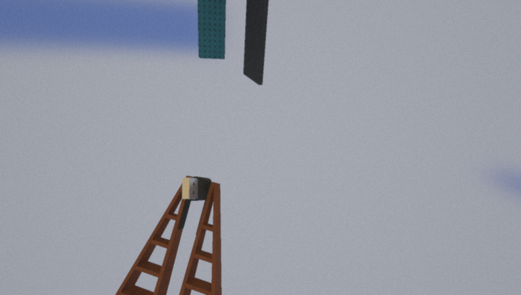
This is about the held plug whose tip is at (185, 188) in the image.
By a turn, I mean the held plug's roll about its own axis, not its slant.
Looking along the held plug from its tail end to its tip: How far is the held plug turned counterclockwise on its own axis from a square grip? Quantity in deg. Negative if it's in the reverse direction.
-16
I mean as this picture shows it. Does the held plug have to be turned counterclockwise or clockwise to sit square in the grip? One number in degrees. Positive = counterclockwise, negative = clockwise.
-16
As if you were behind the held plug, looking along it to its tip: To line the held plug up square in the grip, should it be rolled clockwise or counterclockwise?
counterclockwise
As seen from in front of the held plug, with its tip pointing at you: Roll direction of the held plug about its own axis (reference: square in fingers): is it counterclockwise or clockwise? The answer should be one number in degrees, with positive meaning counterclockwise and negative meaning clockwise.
16
